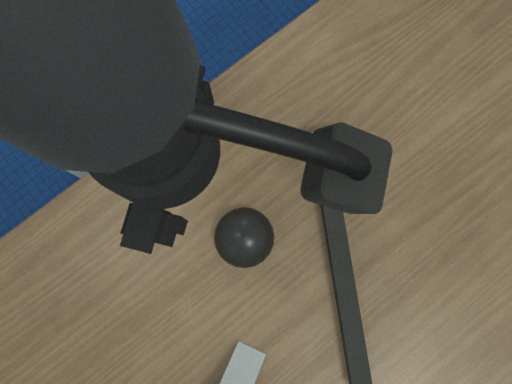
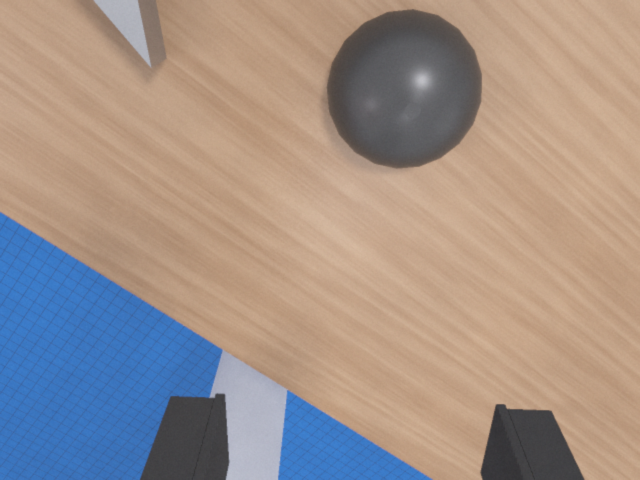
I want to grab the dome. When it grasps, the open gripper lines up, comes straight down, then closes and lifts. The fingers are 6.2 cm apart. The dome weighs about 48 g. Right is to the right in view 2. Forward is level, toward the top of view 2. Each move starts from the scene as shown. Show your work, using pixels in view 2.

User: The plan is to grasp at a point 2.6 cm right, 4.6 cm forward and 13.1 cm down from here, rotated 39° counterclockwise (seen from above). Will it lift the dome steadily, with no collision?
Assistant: Open fingertips: (349, 153) and (477, 62)
Their height above the table: 2.1 cm
Way in: clear.
The fingers overlap it by 1.3 cm from their tips.
They meet a corner or a slope.
That's too steep for friction to hold.
Answer: No

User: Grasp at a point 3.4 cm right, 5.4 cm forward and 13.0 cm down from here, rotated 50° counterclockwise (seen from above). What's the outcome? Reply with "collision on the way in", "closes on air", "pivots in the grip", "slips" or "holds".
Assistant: Open fingertips: (379, 144) and (494, 27)
Their height above the table: 2.2 cm
Way in: a finger hits the dome at (375, 144).
Answer: collision on the way in
